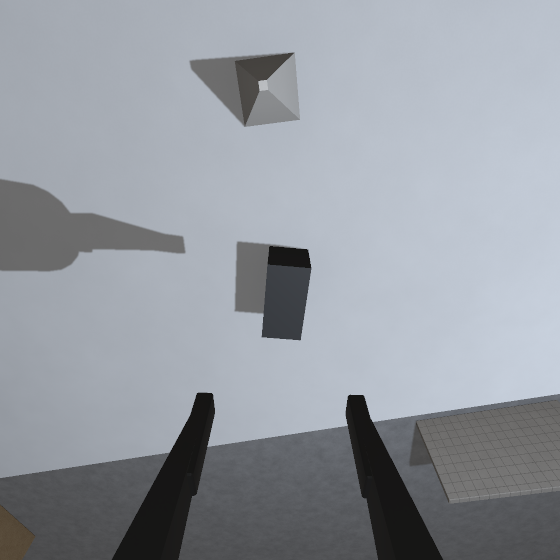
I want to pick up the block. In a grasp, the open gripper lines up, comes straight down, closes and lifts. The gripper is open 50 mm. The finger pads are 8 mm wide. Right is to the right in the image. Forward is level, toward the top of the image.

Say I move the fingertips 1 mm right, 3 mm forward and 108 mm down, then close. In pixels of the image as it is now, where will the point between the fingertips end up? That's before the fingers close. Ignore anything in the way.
(283, 270)

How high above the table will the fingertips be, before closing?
20 mm

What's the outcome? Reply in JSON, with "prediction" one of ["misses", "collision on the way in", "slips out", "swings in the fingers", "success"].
{"prediction": "success"}
